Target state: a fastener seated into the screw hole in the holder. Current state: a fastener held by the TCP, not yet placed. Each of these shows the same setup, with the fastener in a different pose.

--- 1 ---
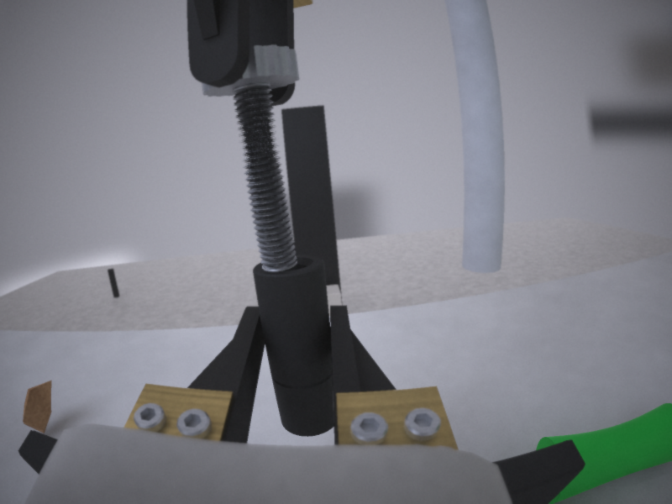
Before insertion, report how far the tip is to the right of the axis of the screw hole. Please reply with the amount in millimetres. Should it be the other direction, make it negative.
-1.9
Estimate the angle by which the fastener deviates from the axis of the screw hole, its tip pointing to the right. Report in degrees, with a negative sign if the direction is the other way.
3
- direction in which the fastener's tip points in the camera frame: [0.12, 0.93, 0.35]

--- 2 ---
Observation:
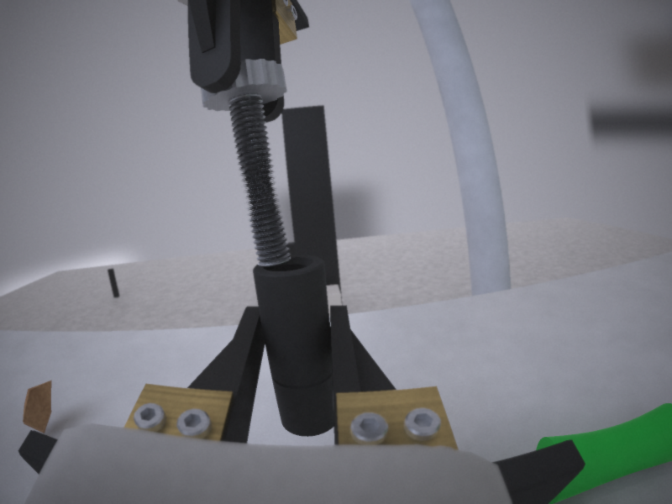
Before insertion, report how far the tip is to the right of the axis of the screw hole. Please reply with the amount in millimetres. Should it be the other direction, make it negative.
-3.0
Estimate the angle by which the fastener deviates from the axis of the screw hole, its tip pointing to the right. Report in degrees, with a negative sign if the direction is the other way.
5
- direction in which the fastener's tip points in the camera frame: [0.17, 0.96, 0.21]
